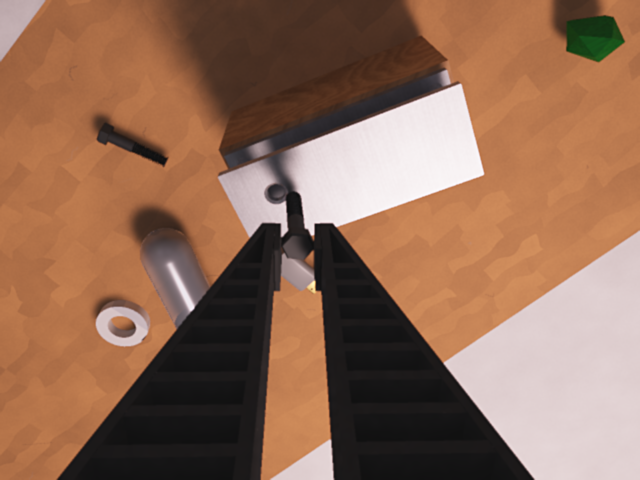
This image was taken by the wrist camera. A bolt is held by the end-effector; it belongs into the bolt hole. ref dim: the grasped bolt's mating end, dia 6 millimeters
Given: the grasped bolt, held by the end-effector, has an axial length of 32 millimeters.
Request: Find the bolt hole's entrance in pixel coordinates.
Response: (276, 193)
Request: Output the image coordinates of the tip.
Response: (293, 198)
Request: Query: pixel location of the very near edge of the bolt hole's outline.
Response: (276, 185)
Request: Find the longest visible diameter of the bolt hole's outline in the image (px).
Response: 19 px
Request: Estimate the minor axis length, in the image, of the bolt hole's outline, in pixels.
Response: 17 px
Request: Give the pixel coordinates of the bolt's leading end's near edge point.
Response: (293, 190)
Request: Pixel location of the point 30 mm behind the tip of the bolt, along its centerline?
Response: (297, 244)
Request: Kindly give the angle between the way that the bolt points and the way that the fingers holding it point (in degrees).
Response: 7°
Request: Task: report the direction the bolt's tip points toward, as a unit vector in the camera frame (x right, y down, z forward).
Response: [-0.09, -0.54, 0.84]
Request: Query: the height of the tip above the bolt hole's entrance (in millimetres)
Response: 3.7 mm
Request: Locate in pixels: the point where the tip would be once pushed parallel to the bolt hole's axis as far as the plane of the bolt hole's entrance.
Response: (293, 193)
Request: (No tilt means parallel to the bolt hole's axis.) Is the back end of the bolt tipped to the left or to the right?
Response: right
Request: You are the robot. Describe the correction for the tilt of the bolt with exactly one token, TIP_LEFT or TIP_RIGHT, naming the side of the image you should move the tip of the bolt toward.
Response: TIP_RIGHT
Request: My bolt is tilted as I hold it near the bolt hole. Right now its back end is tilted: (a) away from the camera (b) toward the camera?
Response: a
